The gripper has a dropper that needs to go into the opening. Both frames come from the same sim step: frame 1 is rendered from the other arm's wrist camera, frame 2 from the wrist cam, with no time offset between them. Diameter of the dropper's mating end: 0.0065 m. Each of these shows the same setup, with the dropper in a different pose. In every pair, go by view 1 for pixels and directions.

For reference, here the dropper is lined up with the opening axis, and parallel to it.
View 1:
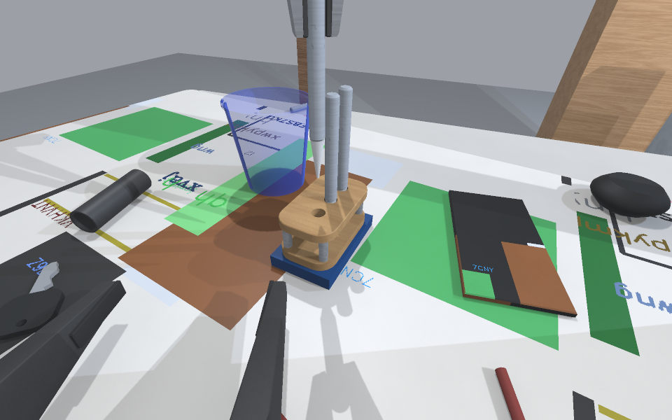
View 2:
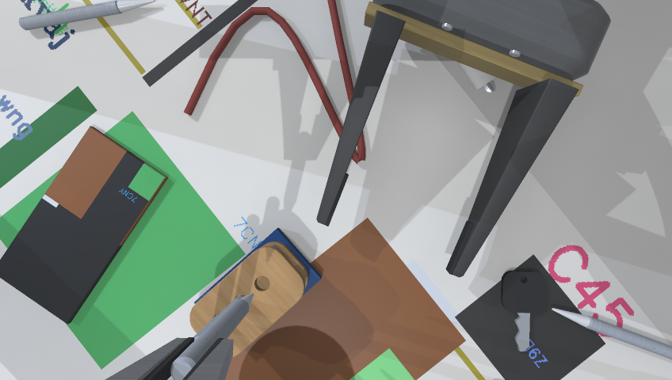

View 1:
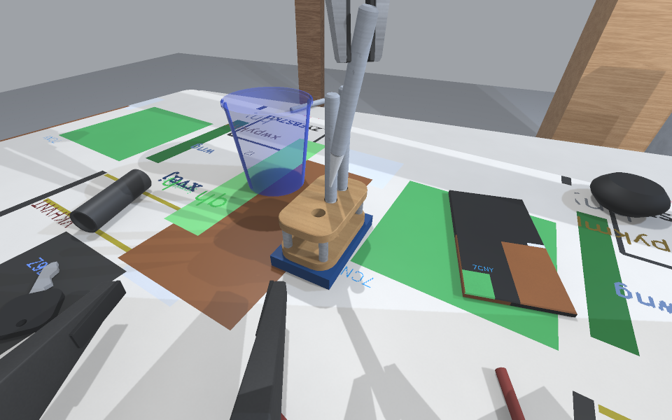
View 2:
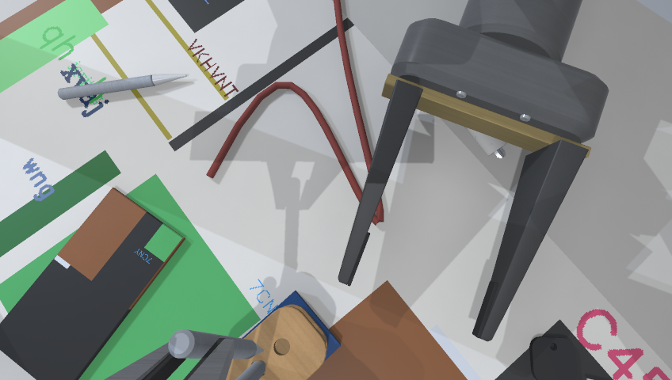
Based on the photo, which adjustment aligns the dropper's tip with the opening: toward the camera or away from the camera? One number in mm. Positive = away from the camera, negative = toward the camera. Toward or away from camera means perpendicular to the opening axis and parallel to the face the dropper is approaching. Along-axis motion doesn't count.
-1.4
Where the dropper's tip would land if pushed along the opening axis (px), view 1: (330, 211)

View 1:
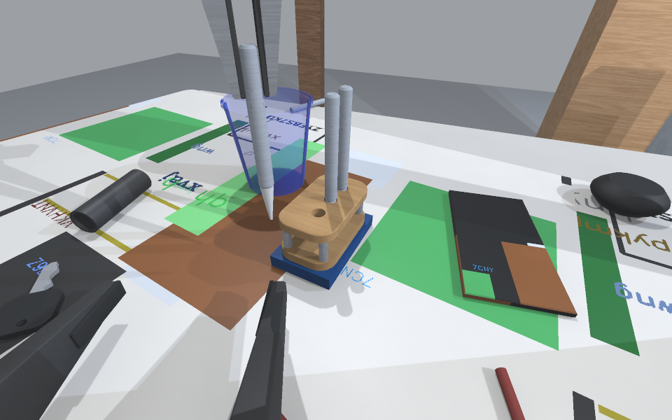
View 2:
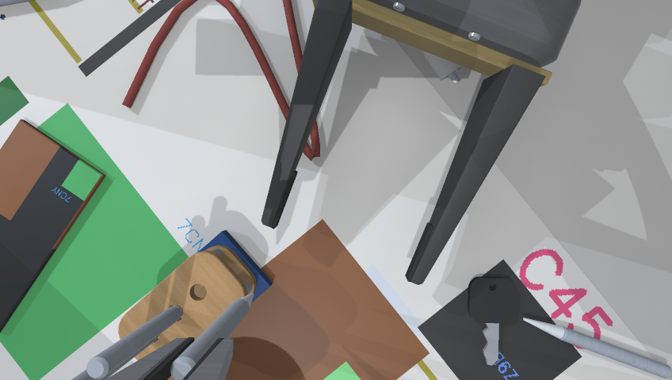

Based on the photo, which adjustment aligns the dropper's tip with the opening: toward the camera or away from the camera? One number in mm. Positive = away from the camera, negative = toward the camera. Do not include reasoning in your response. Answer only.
5.2
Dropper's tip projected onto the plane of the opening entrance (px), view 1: (271, 222)

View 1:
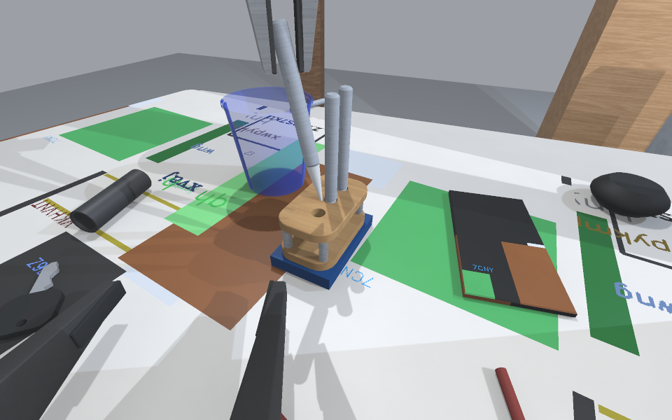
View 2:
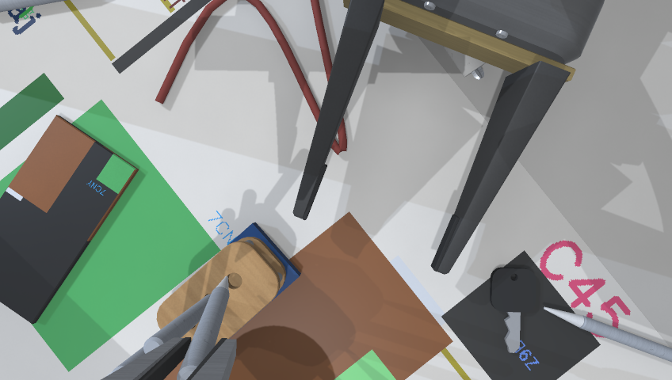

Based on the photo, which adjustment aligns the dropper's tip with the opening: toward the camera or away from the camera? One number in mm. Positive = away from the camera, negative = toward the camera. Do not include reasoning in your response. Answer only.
3.6
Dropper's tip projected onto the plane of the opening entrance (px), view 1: (321, 216)

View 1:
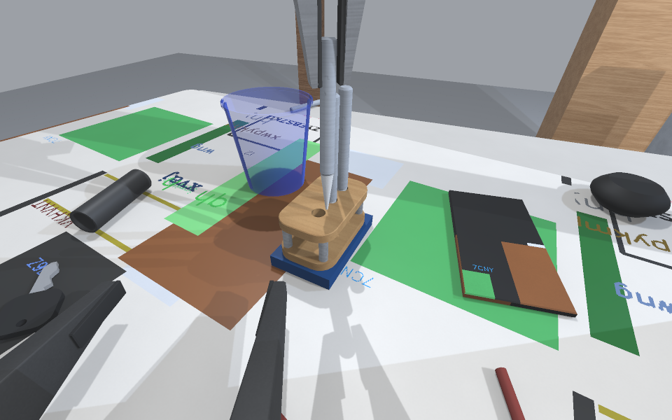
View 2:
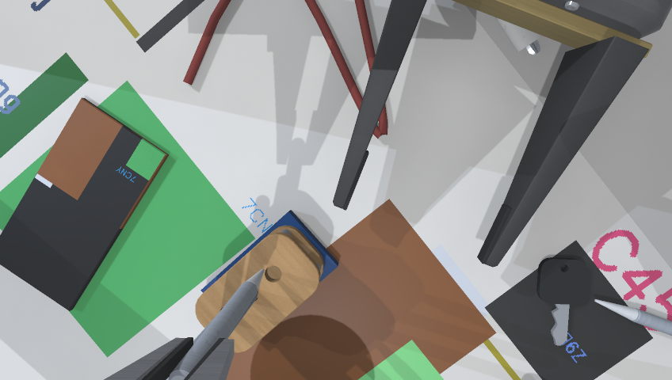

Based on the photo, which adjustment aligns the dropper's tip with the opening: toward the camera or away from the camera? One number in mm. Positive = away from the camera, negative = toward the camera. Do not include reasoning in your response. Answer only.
1.4
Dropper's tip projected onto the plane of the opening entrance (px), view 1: (326, 214)
